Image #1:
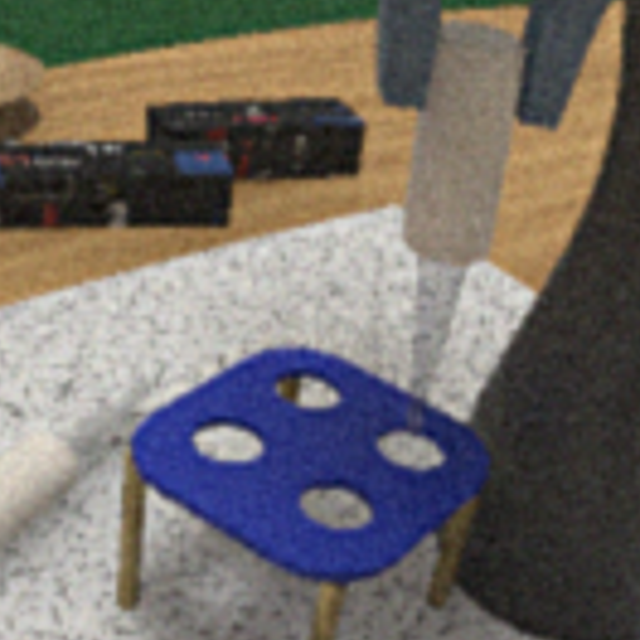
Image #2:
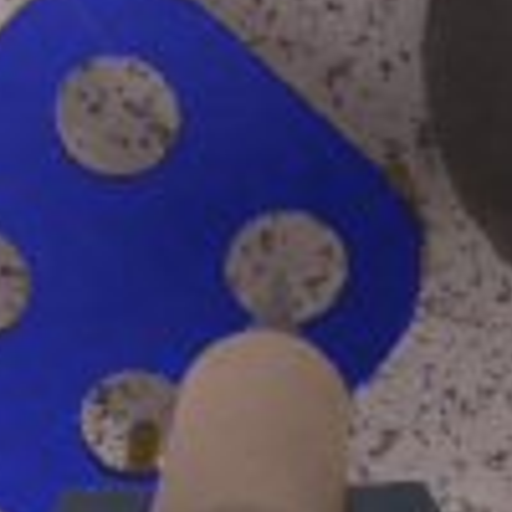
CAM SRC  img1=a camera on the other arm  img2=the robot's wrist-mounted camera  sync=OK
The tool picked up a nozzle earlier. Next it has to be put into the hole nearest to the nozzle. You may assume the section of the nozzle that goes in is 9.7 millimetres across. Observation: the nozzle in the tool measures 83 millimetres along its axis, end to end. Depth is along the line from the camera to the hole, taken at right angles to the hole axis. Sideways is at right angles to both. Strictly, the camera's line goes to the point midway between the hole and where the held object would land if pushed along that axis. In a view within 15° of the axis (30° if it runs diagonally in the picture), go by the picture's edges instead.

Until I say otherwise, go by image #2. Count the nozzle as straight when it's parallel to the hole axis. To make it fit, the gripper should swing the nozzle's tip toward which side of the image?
Left
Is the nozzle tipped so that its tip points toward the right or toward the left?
Its tip points toward the right.
